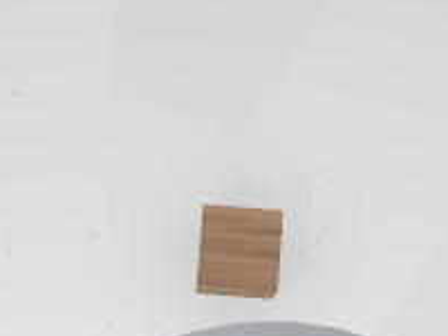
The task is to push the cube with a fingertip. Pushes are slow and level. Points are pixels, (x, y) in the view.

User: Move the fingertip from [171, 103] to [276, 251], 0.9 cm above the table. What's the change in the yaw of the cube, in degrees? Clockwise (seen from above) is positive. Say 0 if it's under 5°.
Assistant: 29
